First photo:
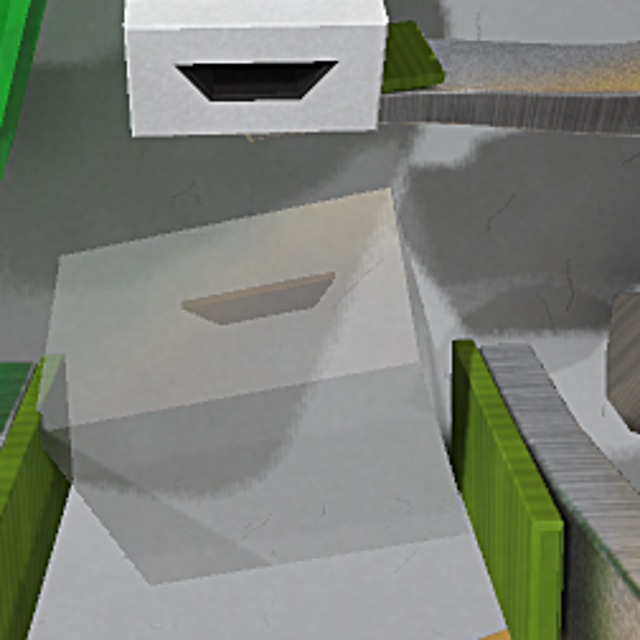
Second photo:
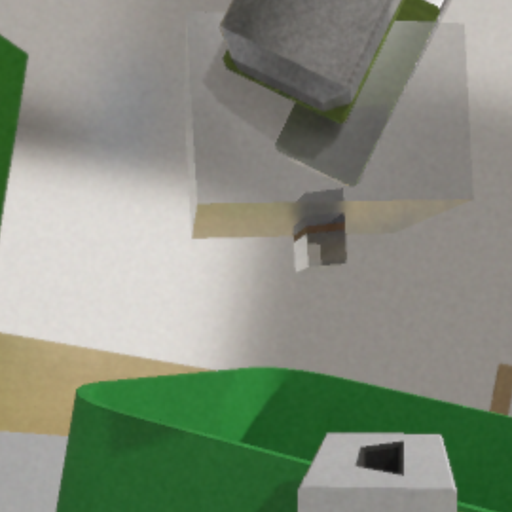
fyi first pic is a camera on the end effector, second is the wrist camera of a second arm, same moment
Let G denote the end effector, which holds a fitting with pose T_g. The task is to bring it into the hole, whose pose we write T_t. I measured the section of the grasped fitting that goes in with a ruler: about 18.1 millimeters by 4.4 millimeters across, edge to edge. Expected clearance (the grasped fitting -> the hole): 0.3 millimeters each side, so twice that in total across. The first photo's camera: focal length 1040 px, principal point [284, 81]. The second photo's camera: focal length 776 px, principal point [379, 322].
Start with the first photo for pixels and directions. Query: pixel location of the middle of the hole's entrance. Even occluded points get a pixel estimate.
[256, 82]
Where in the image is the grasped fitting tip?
[261, 270]
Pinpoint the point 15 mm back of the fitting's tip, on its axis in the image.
[264, 378]
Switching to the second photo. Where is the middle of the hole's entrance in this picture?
[380, 456]
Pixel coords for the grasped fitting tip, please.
[317, 269]
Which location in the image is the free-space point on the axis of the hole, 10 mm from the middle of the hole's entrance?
[381, 383]
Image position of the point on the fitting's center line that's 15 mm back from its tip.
[311, 159]
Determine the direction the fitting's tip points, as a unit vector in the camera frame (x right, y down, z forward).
[0.05, 1.00, 0.01]
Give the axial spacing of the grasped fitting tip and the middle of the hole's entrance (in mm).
25.6
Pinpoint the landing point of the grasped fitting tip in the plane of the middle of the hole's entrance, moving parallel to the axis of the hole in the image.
[317, 454]
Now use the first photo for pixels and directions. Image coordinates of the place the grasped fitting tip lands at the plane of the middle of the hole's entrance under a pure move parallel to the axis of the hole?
[250, 133]
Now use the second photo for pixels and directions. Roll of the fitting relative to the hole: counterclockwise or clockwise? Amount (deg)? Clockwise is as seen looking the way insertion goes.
16 degrees counterclockwise
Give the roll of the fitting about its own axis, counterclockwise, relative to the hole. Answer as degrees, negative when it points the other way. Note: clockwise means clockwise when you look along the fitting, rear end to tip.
16
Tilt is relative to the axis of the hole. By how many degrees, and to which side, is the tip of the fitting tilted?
3° to the right
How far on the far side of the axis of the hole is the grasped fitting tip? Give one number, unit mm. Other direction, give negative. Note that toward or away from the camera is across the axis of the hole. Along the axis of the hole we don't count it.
1.3
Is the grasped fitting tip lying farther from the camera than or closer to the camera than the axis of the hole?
Farther
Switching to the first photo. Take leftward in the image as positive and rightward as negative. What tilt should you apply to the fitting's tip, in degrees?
2°
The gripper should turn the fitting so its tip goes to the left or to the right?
So the tip goes to the left.
